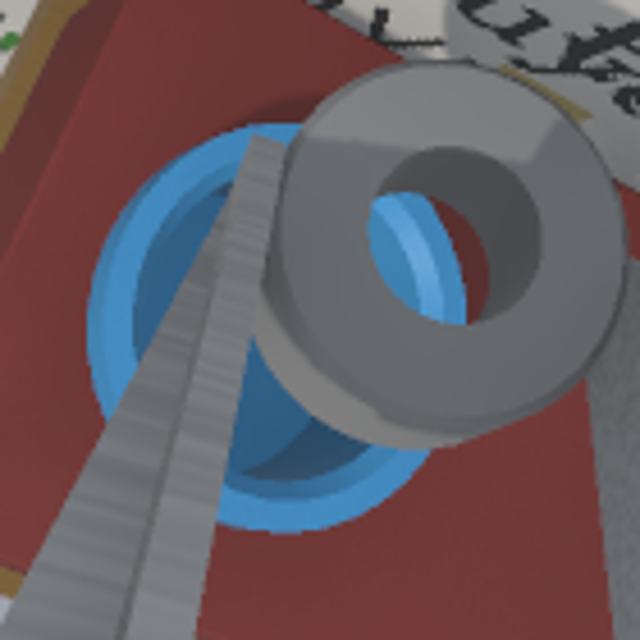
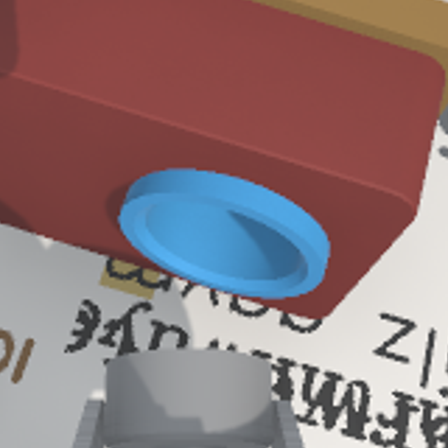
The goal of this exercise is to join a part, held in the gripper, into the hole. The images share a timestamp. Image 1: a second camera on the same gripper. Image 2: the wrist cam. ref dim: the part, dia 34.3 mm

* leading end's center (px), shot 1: (411, 272)
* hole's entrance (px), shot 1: (298, 320)
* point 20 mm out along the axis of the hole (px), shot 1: (383, 307)
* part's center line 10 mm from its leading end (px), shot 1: (438, 249)
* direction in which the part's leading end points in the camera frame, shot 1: [-0.28, 0.38, 0.88]
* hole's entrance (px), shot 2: (219, 251)
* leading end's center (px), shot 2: (188, 368)
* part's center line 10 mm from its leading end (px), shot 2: (188, 416)
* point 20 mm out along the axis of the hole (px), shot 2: (192, 335)
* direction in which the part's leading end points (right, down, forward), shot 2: [0.00, -0.95, 0.30]
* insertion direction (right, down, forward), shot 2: [0.29, -0.90, 0.32]
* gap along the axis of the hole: 26 mm
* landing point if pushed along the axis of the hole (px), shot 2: (223, 258)
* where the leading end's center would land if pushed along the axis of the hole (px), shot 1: (297, 293)

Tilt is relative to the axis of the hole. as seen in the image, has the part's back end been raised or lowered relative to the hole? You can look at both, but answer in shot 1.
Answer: it's been raised.

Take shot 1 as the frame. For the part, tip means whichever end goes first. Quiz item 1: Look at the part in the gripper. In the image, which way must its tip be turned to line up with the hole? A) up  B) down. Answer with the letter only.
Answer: A

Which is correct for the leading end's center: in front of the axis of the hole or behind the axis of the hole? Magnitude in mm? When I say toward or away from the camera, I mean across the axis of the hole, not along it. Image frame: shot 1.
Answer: 0 mm

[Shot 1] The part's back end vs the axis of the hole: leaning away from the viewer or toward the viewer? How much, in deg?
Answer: 14° toward

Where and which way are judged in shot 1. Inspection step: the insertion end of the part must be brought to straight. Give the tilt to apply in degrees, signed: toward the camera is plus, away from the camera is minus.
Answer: 14°

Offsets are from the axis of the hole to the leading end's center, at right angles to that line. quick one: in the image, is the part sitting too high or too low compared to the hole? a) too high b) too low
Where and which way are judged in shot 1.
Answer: a
